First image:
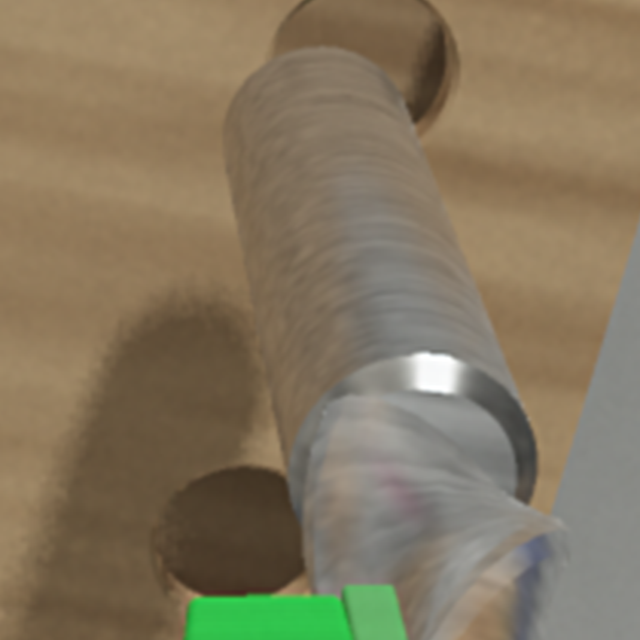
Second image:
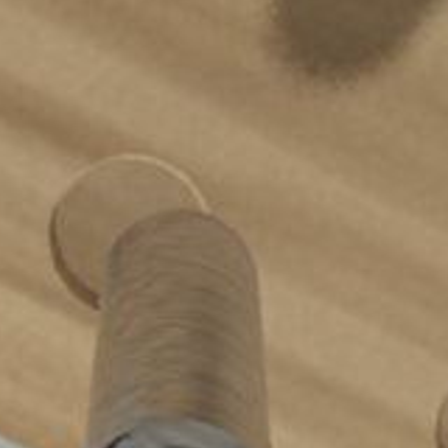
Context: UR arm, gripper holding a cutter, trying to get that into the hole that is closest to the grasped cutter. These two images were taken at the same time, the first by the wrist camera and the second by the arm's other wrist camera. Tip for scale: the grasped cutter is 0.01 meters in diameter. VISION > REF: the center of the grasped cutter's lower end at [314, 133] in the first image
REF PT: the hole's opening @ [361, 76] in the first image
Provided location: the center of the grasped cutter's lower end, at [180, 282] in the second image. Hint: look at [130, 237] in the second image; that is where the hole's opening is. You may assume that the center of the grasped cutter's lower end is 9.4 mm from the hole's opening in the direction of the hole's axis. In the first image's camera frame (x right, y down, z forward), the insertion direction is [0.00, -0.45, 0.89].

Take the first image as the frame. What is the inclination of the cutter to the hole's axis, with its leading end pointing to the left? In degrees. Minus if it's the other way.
0
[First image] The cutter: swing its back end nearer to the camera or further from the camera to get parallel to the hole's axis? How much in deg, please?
0°
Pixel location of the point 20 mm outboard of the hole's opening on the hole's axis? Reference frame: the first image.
[402, 190]
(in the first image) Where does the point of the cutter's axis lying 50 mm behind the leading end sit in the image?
[428, 526]
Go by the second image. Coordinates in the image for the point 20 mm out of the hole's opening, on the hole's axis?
[123, 318]
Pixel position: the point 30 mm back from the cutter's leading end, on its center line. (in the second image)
[177, 425]
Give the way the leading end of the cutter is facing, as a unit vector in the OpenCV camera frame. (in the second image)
[-0.01, -0.46, 0.89]
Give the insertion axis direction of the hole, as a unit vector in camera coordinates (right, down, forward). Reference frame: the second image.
[-0.01, -0.46, 0.89]
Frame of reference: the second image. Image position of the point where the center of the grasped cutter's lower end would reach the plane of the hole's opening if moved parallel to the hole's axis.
[181, 246]
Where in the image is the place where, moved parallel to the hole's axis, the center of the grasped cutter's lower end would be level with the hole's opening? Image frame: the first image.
[299, 82]
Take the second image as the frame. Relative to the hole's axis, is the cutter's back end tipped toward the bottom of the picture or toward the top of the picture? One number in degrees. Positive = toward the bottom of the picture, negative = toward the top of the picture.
0
